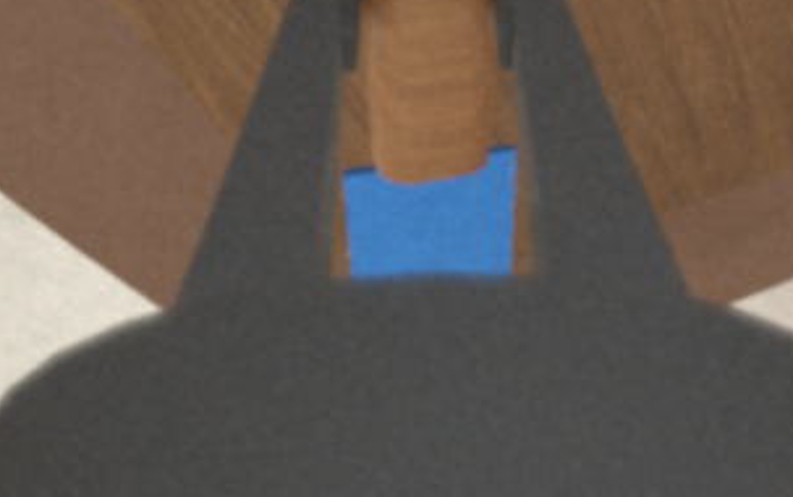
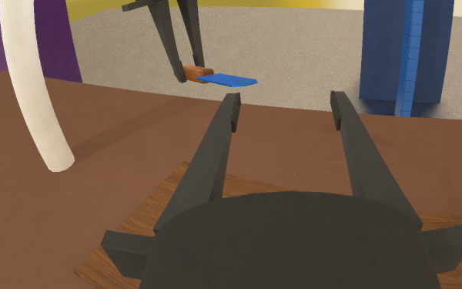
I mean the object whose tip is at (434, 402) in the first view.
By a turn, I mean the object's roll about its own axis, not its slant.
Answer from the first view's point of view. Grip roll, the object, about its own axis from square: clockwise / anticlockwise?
anticlockwise
